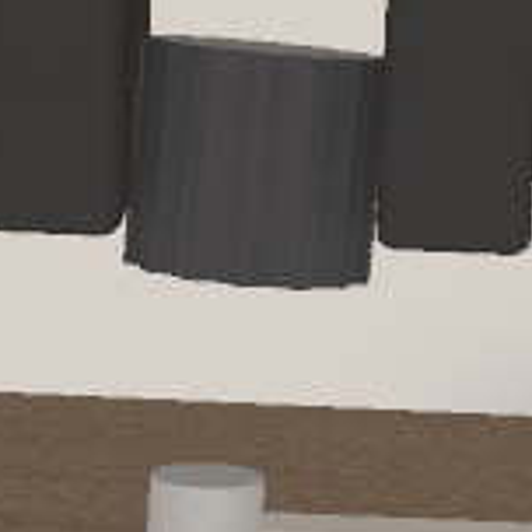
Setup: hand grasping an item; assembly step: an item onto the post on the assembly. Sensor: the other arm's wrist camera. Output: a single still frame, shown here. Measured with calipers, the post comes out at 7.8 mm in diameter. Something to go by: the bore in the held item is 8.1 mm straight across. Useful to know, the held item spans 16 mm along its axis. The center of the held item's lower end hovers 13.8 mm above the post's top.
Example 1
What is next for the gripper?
Tilt the item's tail end 2° left, pivoting on its leading end. Move the item 1.9 mm left and 3.4 mm towards the camera. Then guide it straight on.
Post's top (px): x=207, y=475
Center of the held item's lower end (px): x=247, y=269
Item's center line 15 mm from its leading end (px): x=267, y=54
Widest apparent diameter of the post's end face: 114 px
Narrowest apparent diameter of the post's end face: 25 px
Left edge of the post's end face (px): x=150, y=472
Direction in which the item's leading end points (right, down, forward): [-0.10, 0.99, 0.07]
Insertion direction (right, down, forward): [-0.06, 1.00, 0.07]
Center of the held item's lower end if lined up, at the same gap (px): x=219, y=275
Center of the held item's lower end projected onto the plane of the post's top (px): x=235, y=466
